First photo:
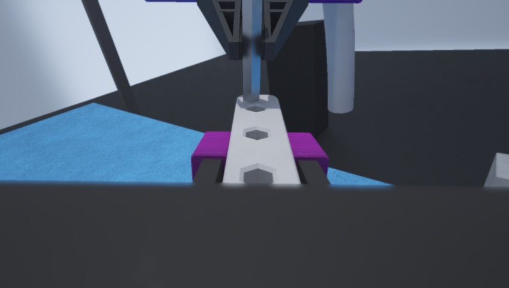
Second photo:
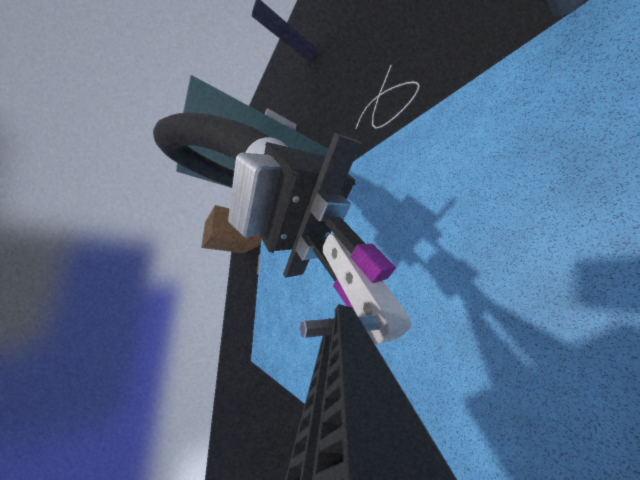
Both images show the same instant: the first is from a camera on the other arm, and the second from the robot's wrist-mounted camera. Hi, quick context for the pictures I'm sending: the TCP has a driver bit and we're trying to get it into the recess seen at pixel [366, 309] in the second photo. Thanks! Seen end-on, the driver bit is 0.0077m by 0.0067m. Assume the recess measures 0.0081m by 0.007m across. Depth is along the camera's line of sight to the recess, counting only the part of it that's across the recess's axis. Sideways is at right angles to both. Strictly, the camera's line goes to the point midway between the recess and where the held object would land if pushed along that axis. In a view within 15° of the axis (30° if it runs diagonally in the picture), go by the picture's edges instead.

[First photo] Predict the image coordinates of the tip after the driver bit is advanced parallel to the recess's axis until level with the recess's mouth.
x=251, y=99

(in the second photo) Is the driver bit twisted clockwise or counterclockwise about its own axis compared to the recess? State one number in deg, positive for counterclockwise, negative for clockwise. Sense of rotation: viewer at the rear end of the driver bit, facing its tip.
0.0

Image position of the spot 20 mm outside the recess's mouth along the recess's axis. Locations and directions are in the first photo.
x=257, y=53

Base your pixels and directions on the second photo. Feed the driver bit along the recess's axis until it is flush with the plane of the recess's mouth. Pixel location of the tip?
x=377, y=322

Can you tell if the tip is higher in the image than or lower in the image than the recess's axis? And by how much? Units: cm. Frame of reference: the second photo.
lower, 0.7 cm

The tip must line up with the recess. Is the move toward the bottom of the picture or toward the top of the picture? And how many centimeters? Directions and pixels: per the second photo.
up, 0.7 cm

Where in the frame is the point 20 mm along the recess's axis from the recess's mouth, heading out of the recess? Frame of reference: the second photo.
x=336, y=314

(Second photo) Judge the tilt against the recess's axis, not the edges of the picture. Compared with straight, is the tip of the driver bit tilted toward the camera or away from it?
The tip is tilted 2.3° toward the camera.

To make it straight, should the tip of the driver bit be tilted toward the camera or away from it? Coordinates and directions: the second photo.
The tip should be tilted 2.3° away from the camera.

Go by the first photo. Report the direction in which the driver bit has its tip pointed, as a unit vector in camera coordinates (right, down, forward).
[0.00, 0.83, 0.56]

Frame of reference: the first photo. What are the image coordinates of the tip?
x=251, y=98

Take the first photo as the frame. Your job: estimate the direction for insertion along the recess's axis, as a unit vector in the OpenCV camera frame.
[-0.01, 0.88, 0.48]

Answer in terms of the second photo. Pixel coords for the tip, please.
x=376, y=322

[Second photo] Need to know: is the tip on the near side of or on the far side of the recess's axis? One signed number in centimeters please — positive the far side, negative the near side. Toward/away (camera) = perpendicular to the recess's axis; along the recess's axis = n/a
-0.6

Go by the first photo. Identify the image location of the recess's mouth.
x=256, y=107

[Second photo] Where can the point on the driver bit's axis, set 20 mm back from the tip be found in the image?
x=343, y=325

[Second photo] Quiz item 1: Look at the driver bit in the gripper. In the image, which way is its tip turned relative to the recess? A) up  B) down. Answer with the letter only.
B

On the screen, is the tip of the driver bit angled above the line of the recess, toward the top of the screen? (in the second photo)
No

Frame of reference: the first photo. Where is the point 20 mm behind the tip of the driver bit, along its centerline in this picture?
x=251, y=49
